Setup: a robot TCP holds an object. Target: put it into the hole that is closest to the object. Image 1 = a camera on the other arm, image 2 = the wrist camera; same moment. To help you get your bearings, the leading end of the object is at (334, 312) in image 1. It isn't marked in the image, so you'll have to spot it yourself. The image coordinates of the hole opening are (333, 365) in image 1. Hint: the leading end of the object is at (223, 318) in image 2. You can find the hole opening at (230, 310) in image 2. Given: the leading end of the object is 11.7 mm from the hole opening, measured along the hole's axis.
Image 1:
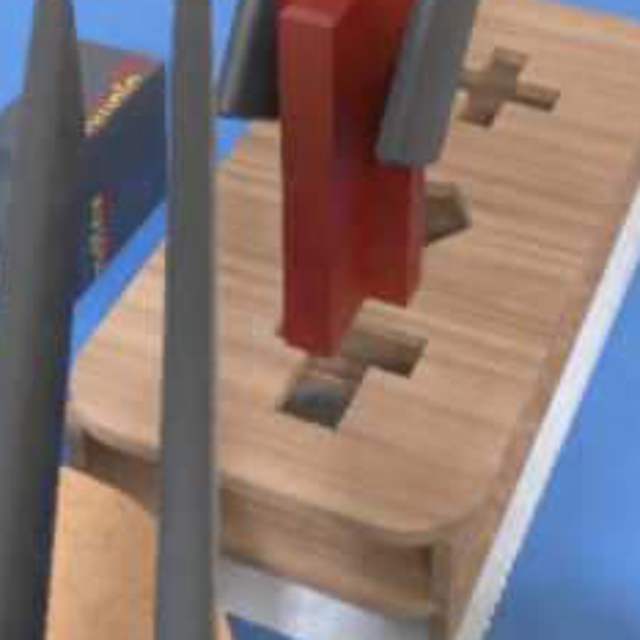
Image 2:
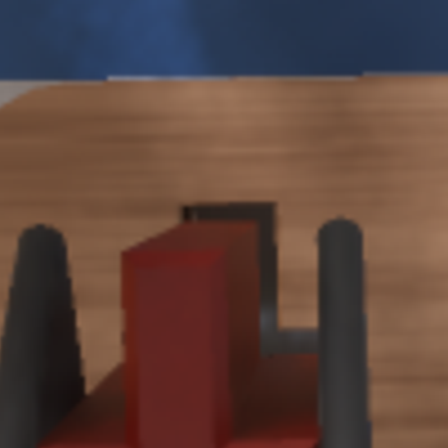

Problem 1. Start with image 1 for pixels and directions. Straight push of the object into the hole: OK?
Yes. It's lined up and straight, so push it straight in.
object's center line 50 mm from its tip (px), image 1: (336, 46)
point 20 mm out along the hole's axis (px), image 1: (333, 272)
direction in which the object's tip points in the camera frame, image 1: [-0.01, 0.83, 0.55]
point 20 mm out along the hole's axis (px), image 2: (220, 325)
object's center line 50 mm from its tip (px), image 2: (187, 374)
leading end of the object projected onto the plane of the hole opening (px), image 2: (229, 310)
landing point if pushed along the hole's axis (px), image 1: (334, 365)

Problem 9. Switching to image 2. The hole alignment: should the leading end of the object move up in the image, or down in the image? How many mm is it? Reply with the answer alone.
0.0 mm
